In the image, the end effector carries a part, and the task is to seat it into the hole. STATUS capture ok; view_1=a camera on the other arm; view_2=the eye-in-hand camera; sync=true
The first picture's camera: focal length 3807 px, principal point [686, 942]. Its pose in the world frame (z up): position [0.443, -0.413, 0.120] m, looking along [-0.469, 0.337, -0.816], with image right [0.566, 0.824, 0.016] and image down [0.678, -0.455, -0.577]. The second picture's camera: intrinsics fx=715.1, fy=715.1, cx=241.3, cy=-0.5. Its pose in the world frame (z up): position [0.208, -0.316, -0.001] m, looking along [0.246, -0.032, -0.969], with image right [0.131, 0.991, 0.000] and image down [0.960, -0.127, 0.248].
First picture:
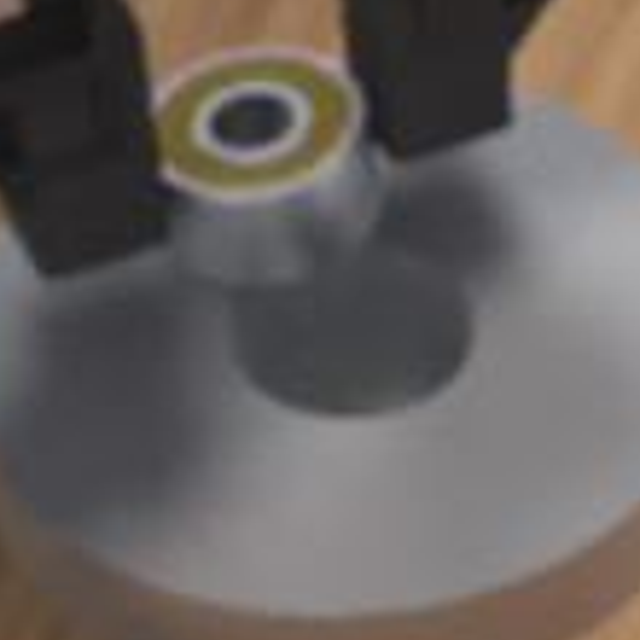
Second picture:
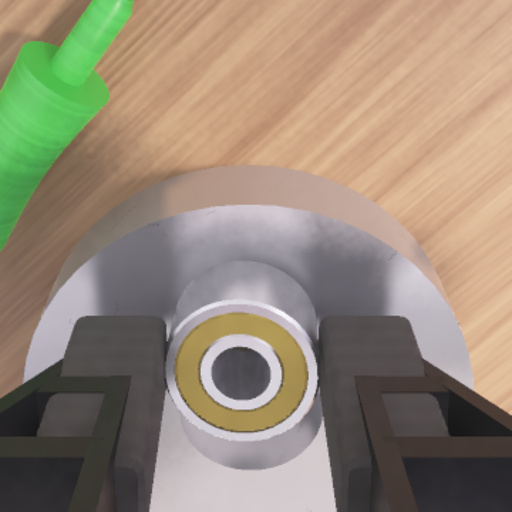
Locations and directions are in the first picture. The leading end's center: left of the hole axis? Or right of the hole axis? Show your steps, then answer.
Leading end at [269, 206], hole at [353, 329]
Gap along the axis ≈ 1.0 mm
Pushed straight in, it lands at [270, 216]
Its miss has a component of 71.7 px left
Scale that way ≈ 14.25 px/mm
Offset = 71.7 / 14.25 = 5.0 mm
=> Left

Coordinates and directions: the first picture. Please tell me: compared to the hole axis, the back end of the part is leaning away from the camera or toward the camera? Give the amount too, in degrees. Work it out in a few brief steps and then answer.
If it were straight, the part would be seen about 46° from end-on
It's seen about 50° from end-on
Its back end leans 50 - 46 = 4° away from the camera, so its leading end points toward the camera
=> 4 deg away

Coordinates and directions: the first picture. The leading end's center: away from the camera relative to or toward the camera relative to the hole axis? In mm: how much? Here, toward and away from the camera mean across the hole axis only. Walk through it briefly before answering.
The first picture: leading end at [269, 206], hole at [353, 329]
The second picture: leading end at [245, 326], hole at [251, 412]
Let g be the gap along the axis, d the offset away from the first picture's camera, and s the offset to the right in the first picture
s ≈ -5.0 mm
In the first picture it looks 9.0 mm out along the axis: 0.7 g + 0.71 d + 0.01 s = 9.0
In the second picture it looks -8.4 mm out along the axis: 0.7 g - 0.67 d + 0.26 s = -8.4
Solving: g = 1.1 mm, d = 11.7 mm
=> 11.7 mm away
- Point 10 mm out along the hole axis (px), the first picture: [344, 224]
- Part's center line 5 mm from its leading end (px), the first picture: [258, 151]
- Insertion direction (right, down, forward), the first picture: [-0.02, 0.58, 0.82]
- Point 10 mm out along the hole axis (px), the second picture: [252, 489]
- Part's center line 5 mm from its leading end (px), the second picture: [242, 355]
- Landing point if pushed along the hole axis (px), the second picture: [245, 320]
